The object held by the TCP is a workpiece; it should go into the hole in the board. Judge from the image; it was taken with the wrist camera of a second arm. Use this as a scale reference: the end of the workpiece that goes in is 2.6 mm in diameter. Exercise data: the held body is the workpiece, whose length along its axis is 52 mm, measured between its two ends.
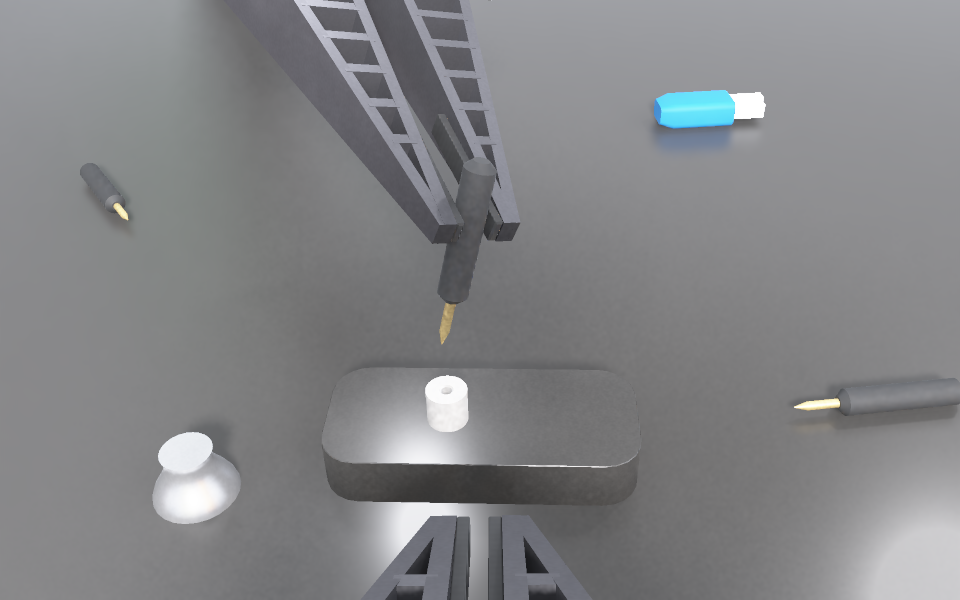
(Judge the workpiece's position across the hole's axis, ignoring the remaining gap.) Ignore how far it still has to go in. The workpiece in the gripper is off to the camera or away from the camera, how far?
Away from the camera, 1 mm.
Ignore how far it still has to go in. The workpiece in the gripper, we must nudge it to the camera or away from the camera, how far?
To the camera, 1 mm.
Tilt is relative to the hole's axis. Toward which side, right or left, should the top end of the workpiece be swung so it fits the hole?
left
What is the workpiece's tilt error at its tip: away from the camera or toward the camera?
The tip is off by 6° toward the camera.
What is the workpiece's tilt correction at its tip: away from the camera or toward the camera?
The tip needs 6° away from the camera.
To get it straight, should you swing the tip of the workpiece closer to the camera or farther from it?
farther
